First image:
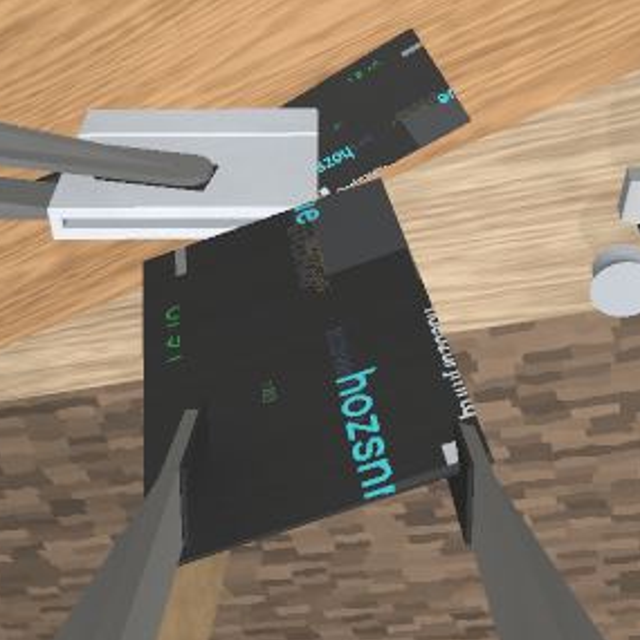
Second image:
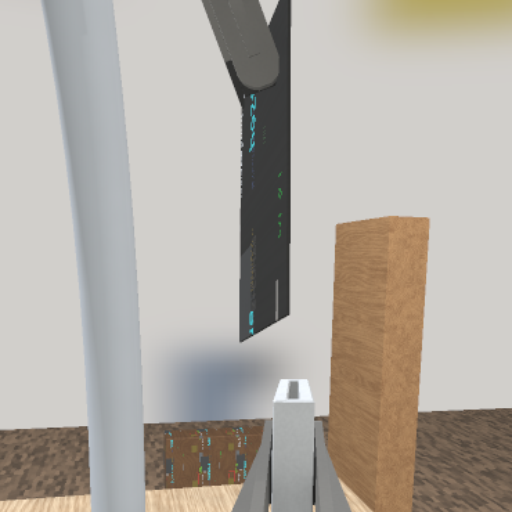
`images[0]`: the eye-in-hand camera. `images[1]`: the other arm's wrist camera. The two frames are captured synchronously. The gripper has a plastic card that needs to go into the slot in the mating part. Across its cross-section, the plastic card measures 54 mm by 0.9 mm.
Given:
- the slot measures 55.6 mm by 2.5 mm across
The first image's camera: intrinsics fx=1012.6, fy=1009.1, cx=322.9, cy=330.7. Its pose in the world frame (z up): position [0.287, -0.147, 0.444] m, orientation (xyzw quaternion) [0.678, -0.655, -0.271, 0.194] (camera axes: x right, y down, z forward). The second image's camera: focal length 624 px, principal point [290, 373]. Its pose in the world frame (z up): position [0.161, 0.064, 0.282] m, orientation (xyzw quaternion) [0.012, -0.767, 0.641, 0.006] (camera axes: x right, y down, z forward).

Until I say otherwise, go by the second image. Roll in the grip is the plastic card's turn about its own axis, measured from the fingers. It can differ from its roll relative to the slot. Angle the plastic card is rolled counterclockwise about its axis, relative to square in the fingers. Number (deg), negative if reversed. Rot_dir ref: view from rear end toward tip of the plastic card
17
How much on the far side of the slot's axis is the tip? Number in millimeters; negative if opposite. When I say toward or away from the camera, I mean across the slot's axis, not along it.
19
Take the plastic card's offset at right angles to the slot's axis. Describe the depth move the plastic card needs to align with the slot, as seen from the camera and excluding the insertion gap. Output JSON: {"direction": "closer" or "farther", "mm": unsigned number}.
{"direction": "closer", "mm": 19}
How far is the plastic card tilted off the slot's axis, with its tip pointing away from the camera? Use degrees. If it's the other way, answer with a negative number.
-8
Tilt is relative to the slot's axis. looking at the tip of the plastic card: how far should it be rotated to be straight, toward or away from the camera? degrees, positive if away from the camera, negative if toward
+8°
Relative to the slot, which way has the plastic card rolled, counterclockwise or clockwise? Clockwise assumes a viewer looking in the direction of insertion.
Counterclockwise
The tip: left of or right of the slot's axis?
Left
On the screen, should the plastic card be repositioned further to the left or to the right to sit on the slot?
It should be repositioned further to the right.
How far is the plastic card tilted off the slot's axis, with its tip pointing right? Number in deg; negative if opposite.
1
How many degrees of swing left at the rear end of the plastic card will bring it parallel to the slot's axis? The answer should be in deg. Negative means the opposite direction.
-1
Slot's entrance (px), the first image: [183, 224]
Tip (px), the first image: [261, 220]
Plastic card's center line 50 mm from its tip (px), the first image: [288, 366]
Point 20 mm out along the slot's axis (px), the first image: [173, 273]
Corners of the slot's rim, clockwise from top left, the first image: [61, 220], [303, 218], [304, 228], [63, 229]
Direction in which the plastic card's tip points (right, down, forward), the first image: [-0.14, -0.60, 0.79]
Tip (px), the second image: [260, 330]
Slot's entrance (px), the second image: [294, 387]
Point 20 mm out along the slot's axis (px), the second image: [295, 308]
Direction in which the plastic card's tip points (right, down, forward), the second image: [0.00, 1.00, -0.08]
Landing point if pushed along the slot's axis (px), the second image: [260, 381]
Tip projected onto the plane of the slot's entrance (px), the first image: [264, 186]
